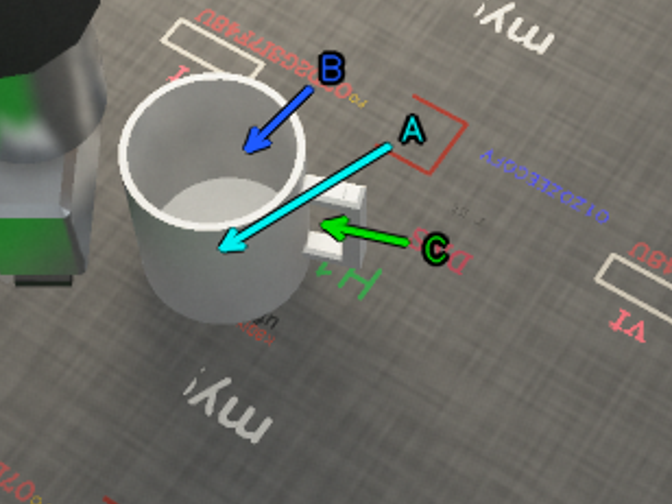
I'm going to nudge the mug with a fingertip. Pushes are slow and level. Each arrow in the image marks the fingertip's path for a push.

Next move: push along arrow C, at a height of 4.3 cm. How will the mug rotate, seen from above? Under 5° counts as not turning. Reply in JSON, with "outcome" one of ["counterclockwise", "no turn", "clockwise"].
{"outcome": "no turn"}
